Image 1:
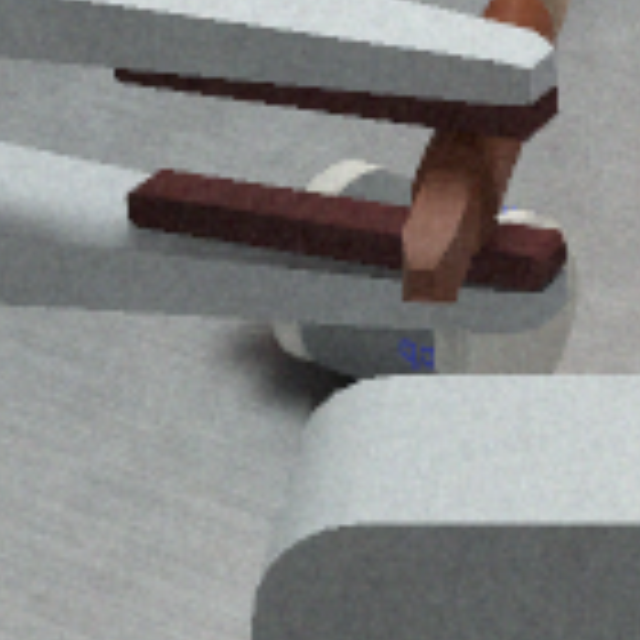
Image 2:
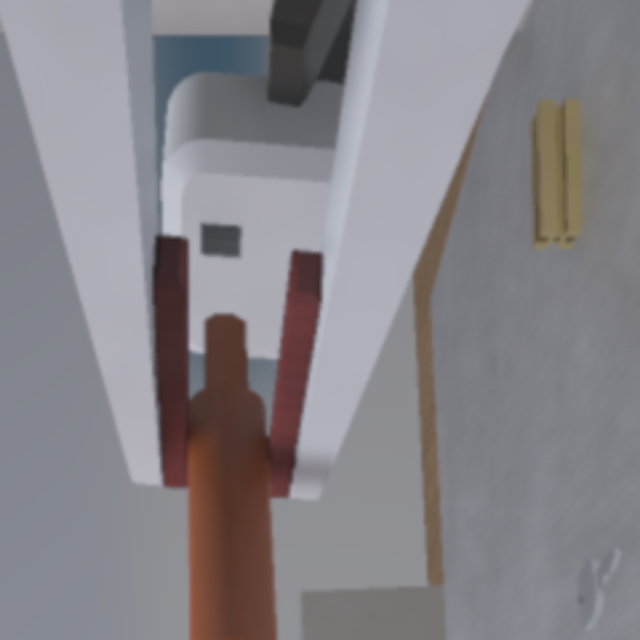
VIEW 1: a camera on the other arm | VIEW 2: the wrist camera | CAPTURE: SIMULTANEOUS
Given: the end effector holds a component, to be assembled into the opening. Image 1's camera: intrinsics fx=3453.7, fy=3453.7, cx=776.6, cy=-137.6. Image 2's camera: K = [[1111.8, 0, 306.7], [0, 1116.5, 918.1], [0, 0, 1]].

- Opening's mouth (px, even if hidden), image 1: (494, 479)
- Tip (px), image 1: (422, 285)
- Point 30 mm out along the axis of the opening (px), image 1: (536, 219)
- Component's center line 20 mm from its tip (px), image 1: (473, 152)
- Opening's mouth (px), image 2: (221, 241)
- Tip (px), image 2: (224, 319)
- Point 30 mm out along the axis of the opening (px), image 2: (215, 420)
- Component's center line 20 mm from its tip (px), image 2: (228, 471)
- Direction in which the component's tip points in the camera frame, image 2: [-0.05, -0.89, 0.44]
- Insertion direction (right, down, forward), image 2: [-0.02, -0.87, 0.49]
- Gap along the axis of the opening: 22.8 mm
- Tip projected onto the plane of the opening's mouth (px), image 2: (227, 186)
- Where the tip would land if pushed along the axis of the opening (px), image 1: (374, 491)
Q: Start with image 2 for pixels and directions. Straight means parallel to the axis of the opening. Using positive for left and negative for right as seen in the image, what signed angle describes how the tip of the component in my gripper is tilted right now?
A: 2°
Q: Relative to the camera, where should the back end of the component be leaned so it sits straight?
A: Toward the camera
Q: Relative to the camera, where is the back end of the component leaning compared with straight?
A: Away from the camera
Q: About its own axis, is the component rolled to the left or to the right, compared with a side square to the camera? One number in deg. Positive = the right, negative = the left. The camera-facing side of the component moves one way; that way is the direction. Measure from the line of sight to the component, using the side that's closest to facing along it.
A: 2
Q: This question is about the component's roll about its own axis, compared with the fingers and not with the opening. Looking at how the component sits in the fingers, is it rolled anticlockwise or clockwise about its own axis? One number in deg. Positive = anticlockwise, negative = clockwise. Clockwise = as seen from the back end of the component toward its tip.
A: 2
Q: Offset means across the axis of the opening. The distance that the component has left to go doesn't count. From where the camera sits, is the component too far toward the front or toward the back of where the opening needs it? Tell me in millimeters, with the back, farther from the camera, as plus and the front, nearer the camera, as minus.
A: -5.6 mm
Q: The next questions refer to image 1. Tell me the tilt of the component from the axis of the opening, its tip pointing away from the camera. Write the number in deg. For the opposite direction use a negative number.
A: -1
